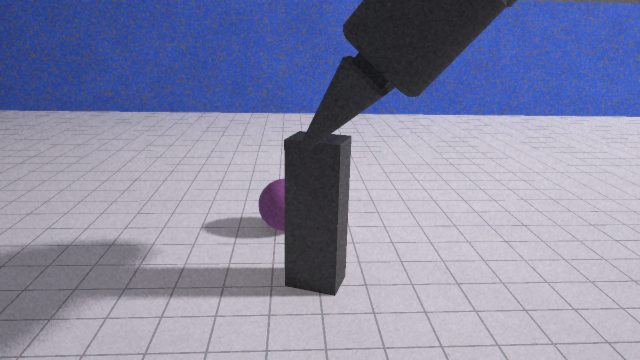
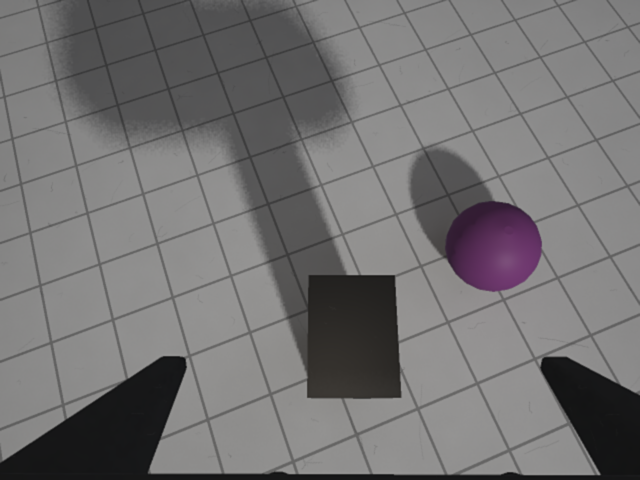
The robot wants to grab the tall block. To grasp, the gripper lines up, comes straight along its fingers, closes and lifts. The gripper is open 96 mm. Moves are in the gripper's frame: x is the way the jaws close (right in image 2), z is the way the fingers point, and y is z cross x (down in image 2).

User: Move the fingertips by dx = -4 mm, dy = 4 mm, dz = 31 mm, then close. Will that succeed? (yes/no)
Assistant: yes

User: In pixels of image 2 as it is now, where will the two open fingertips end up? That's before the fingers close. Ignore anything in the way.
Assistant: (202, 319) and (487, 319)

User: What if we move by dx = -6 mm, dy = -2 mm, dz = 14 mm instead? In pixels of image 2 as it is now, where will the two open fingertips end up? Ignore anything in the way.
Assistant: (179, 329) and (500, 329)

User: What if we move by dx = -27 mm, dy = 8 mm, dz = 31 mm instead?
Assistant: (134, 326) and (415, 326)

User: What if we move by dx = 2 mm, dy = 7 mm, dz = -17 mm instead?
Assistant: (180, 428) and (576, 429)

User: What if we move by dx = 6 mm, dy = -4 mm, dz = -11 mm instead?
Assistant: (196, 379) and (588, 379)

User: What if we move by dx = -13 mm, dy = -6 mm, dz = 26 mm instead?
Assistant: (168, 297) and (468, 297)

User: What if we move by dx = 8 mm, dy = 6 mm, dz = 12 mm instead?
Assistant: (225, 356) and (546, 356)
